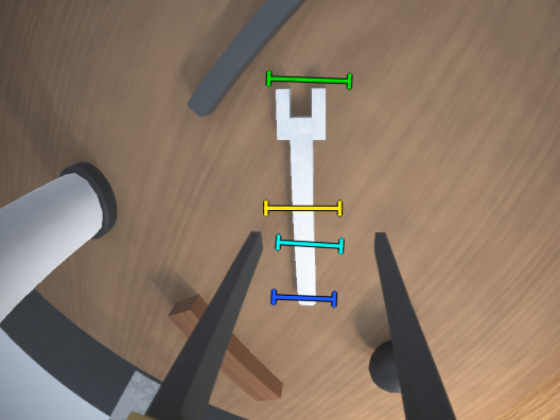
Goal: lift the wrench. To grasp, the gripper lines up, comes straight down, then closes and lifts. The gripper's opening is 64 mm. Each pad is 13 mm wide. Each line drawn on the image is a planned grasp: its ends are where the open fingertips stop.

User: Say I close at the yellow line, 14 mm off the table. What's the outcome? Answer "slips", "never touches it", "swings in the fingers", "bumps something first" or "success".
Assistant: never touches it
